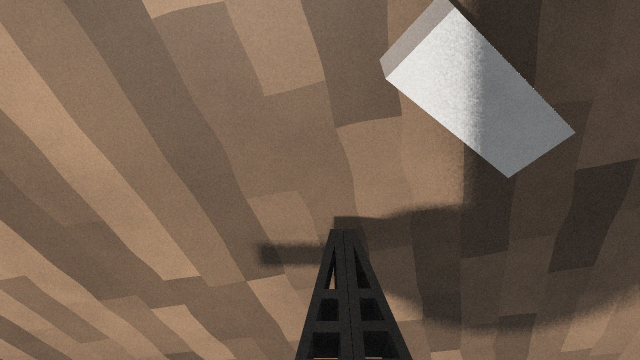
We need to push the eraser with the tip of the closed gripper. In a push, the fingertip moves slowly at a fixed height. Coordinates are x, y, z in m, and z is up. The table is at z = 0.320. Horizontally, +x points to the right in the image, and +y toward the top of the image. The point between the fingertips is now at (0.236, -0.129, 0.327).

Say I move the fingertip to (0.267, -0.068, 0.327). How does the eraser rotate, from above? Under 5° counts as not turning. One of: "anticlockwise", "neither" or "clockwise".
clockwise

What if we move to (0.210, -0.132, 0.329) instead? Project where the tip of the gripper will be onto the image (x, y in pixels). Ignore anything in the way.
(274, 248)

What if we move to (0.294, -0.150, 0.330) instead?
(476, 276)

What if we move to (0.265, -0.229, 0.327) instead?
(385, 353)

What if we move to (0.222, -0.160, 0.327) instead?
(307, 285)
